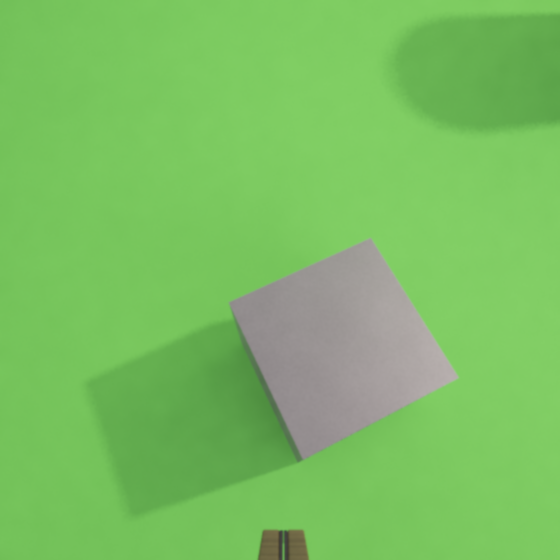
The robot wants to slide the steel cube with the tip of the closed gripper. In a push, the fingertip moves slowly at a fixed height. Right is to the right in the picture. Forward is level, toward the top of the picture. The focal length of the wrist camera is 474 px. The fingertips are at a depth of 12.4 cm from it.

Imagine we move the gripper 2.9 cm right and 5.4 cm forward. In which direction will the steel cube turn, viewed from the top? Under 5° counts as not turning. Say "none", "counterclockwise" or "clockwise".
counterclockwise
